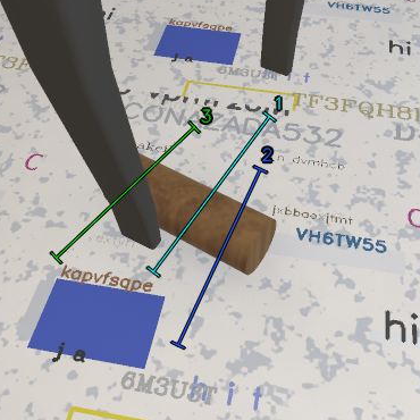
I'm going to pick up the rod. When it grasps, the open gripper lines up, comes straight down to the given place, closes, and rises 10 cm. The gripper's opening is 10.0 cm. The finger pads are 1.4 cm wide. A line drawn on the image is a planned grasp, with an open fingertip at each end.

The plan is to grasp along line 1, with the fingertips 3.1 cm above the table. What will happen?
The fingers miss it, and close on air.
